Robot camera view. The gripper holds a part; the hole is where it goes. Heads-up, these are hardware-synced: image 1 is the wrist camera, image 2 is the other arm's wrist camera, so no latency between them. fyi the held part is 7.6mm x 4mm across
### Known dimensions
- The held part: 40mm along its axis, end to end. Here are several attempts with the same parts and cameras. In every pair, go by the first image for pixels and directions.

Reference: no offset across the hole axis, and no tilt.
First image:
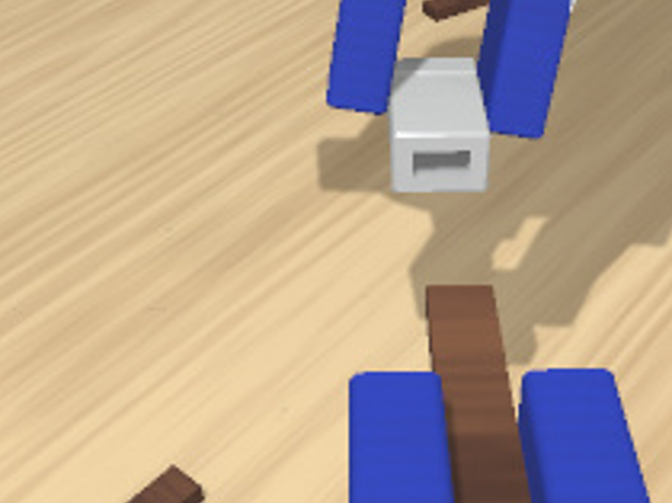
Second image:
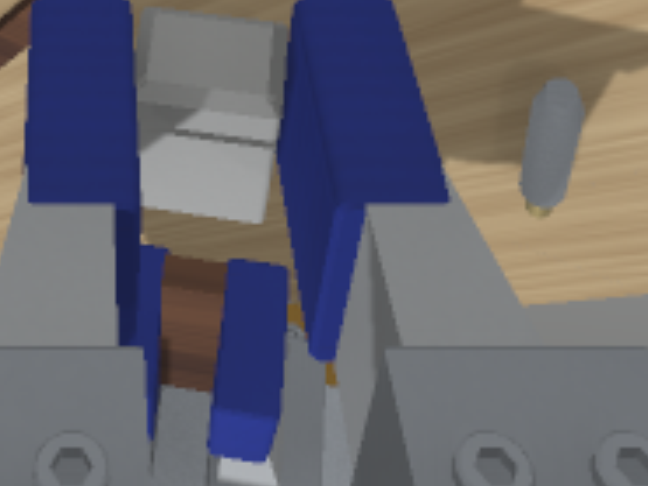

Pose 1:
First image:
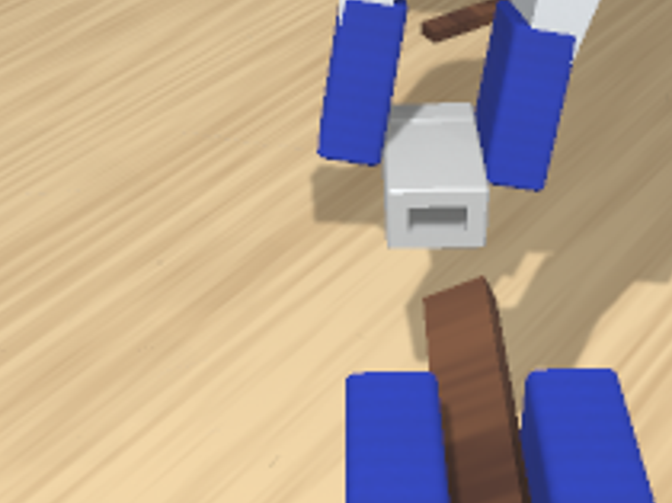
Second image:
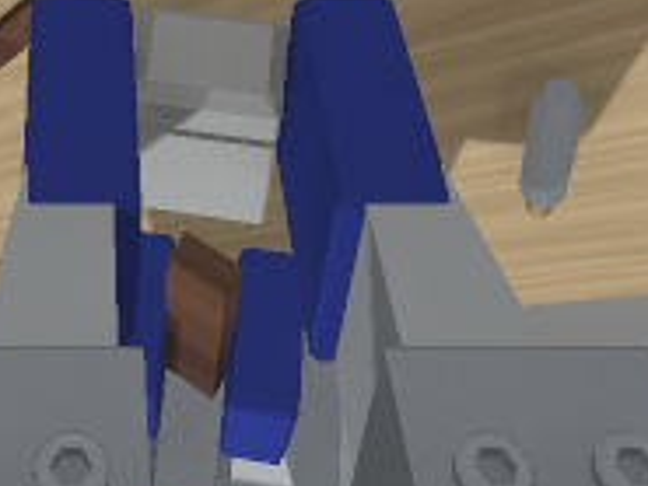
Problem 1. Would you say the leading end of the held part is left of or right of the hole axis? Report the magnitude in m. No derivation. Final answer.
0.002 m right

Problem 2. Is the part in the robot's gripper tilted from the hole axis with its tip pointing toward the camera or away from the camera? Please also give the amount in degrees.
0°

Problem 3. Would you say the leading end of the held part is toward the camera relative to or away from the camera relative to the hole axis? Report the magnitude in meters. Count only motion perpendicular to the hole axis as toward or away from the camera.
0.002 m toward

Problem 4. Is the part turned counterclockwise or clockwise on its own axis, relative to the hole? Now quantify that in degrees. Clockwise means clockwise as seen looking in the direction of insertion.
25° counterclockwise

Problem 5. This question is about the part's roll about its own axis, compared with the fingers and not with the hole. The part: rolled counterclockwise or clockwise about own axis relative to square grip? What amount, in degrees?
25° counterclockwise

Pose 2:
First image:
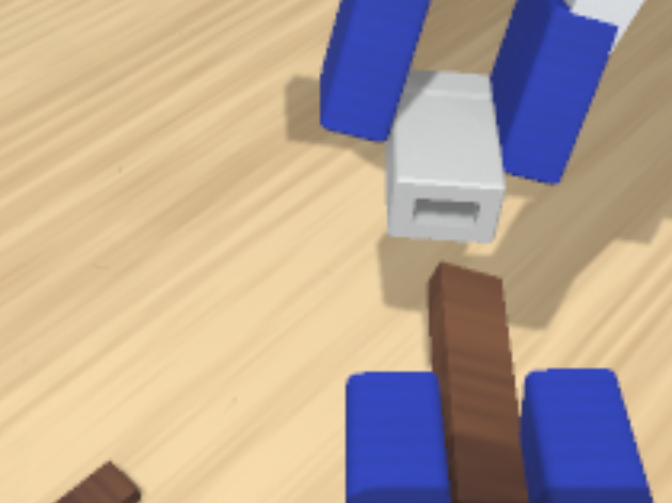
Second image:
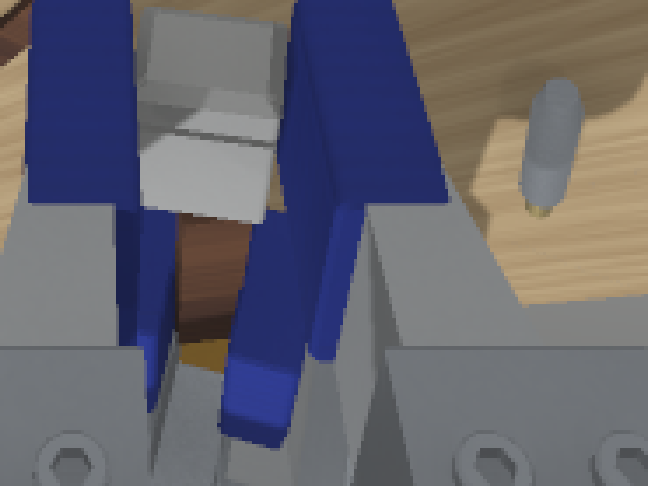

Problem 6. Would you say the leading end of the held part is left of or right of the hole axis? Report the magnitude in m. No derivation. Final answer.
0.001 m right

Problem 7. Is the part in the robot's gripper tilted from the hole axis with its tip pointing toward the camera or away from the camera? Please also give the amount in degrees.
0°

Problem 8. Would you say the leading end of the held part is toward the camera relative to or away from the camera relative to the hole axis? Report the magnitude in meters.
0.001 m away

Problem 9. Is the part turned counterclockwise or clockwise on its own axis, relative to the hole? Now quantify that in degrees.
16° clockwise

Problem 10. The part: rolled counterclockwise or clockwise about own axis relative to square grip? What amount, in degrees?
22° clockwise

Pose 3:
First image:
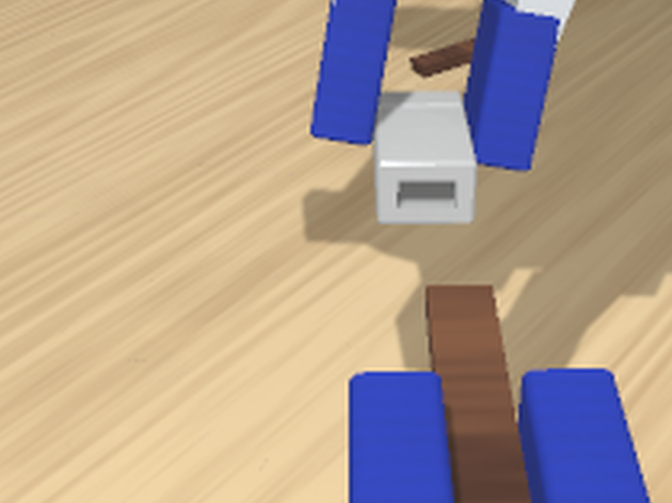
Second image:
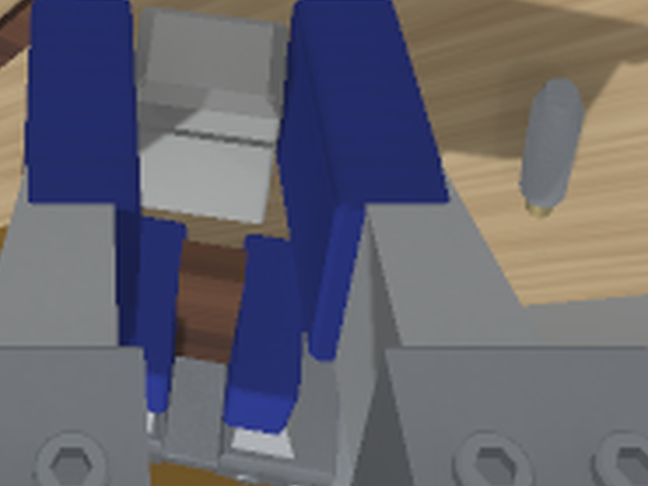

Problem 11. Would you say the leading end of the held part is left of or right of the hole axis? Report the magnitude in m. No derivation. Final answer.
0.002 m right

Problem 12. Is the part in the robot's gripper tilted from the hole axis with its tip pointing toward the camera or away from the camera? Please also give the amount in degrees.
4° toward

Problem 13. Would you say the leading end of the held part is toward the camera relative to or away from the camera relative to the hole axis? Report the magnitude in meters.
0.000 m

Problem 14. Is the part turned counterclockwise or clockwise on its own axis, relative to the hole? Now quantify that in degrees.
1° counterclockwise

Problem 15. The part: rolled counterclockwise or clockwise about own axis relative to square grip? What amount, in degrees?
0°
